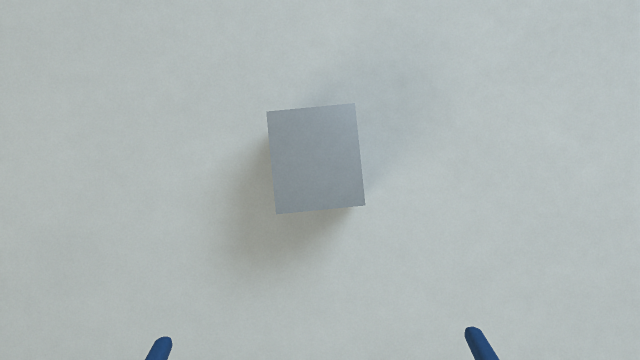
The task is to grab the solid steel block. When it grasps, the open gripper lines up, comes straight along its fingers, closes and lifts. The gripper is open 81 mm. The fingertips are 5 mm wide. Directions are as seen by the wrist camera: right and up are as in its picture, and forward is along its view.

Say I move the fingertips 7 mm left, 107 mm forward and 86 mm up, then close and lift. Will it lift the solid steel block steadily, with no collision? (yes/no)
no

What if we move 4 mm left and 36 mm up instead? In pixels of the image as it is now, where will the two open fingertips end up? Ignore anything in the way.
(157, 210) and (449, 201)

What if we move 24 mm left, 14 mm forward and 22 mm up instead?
(110, 253) and (372, 245)

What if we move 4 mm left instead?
(156, 342) and (449, 332)

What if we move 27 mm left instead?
(74, 342) and (368, 332)
